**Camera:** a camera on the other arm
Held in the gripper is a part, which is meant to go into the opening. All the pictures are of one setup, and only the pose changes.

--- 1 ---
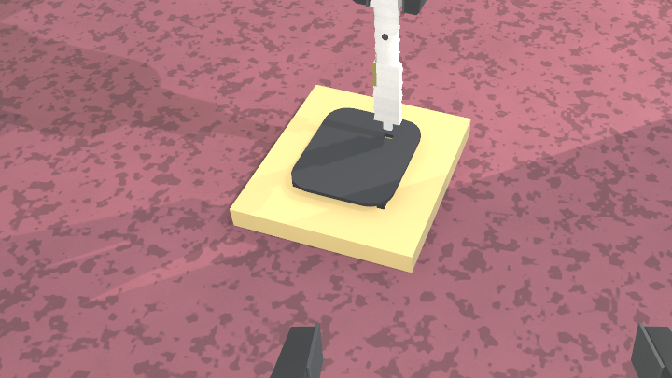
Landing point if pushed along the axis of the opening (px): (388, 136)
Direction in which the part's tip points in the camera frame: [-0.02, 0.63, 0.78]

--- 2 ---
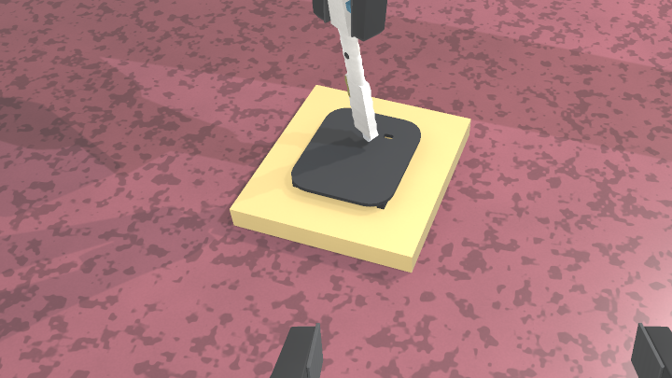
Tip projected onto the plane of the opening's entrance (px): (368, 141)
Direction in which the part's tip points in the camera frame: [0.07, 0.54, 0.84]

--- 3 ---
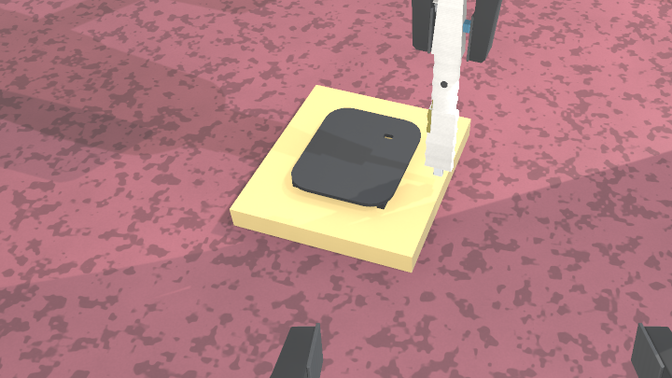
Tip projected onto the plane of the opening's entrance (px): (438, 174)
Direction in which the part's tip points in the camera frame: [-0.04, 0.64, 0.77]

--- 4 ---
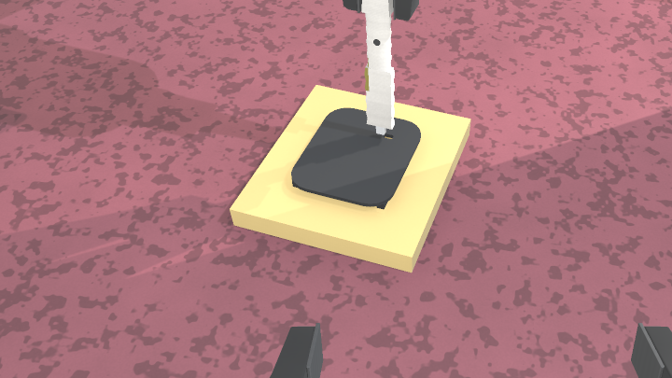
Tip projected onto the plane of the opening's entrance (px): (381, 135)
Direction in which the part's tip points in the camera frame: [-0.02, 0.63, 0.78]

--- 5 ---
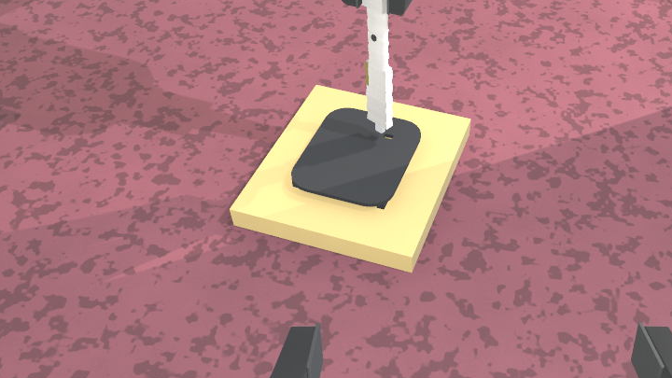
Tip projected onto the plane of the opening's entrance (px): (380, 136)
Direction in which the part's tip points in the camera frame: [-0.02, 0.64, 0.77]

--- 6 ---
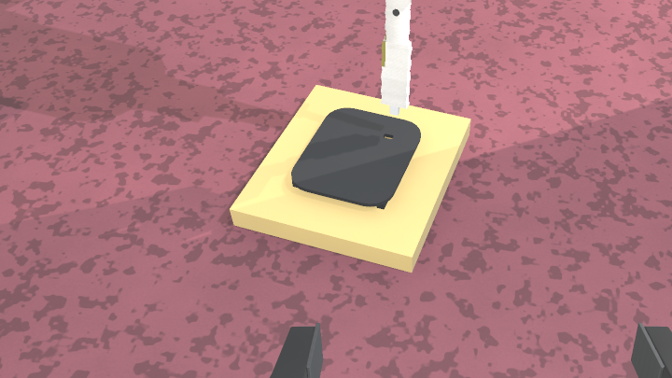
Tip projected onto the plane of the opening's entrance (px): (394, 131)
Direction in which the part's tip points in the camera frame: [-0.05, 0.70, 0.72]

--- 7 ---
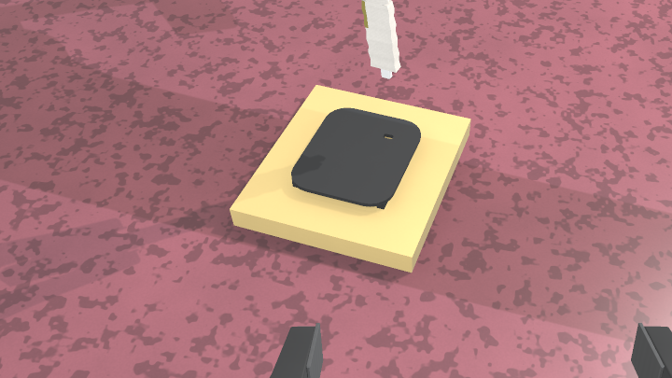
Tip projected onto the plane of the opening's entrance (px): (387, 137)
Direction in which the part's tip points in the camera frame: [0.08, 0.60, 0.80]

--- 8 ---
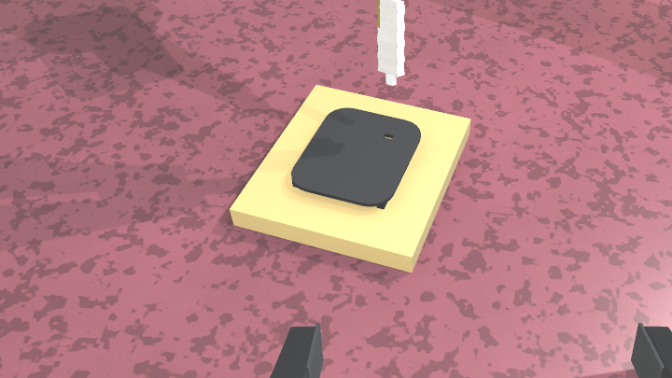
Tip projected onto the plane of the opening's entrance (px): (391, 131)
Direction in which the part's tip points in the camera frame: [-0.01, 0.83, 0.56]
